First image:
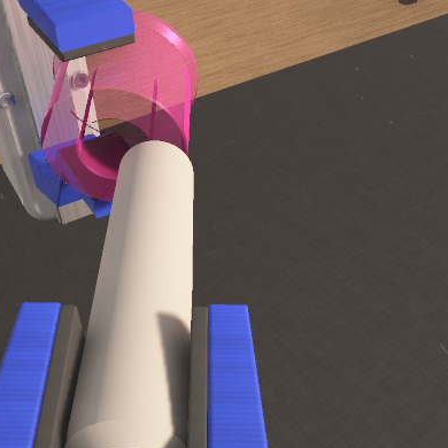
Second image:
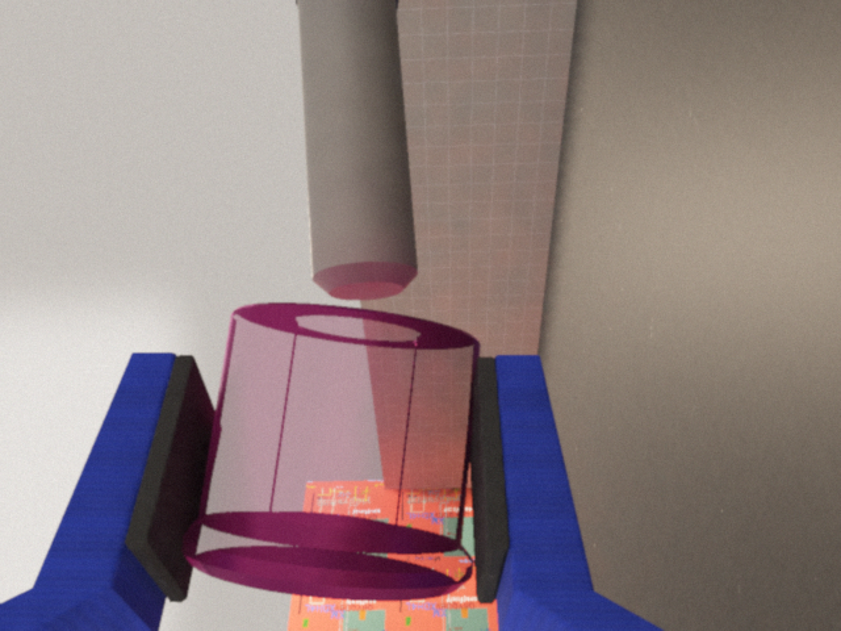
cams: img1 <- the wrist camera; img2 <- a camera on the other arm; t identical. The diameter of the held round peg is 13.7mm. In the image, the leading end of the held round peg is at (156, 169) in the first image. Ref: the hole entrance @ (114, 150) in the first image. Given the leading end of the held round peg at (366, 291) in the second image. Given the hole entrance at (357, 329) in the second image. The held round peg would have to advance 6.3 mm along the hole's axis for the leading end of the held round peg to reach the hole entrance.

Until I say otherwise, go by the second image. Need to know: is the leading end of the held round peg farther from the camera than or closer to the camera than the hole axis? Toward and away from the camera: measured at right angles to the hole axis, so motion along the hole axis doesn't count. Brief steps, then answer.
The second image: tip at (366, 291), hole at (357, 329)
The first image: tip at (156, 169), hole at (114, 150)
Let g be the gap along the axis, d the offset away from the second image's camera, and s the offset to the right in the second image
s ≈ 0.5 mm
In the second image it looks 4.9 mm out along the axis: 0.99 g - 0.15 d = 4.9
In the first image it looks 8.1 mm across the axis (right is positive): 0.93 d + 0.37 s = 8.1
Solving: g = 6.2 mm, d = 8.5 mm
=> Farther
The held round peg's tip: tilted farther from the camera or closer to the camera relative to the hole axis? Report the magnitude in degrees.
3° closer
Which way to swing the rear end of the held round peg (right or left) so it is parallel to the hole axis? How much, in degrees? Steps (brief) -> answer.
Tip at (366, 291)
30 mm back along its center line: (352, 78)
If it were straight, that would be at (393, 76)
The difference has a component of 41.1 px left
At about 7.39 px/mm, that's 41.1 / 7.39 = 5.6 mm
Its rear end leans asin(5.6 / 30) = 11° that way, so its tip points right
=> 11° right
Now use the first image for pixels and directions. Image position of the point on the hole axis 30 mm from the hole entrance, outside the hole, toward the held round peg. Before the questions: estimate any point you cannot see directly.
(96, 268)
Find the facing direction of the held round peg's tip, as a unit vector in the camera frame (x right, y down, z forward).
[-0.01, -0.63, 0.77]
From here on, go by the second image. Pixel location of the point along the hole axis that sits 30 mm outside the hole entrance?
(388, 88)
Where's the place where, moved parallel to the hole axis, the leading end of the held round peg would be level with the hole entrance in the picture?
(360, 339)
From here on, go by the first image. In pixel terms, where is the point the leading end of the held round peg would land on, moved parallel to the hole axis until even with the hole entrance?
(158, 147)
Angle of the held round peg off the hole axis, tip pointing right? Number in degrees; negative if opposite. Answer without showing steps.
1
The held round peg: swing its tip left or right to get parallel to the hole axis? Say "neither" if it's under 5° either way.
neither
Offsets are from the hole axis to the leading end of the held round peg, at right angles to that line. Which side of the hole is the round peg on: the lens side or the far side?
the lens side
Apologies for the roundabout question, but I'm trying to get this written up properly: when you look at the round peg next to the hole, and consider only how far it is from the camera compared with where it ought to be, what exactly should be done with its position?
Move it farther from the camera
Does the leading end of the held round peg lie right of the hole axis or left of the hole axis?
Right
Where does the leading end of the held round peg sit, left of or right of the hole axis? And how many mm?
8.3 mm right
